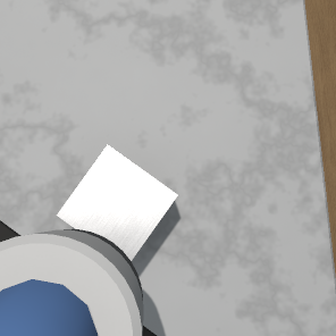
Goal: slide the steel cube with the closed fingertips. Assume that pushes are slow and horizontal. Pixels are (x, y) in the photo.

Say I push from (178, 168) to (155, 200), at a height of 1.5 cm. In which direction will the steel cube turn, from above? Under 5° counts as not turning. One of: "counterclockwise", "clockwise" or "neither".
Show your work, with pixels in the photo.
In the photo, it goes mostly down.
The center of mass is at (119, 205).
The push's line passes right of the center of mass.
Pushing down, right of the center of mass, turns it clockwise.
Answer: clockwise
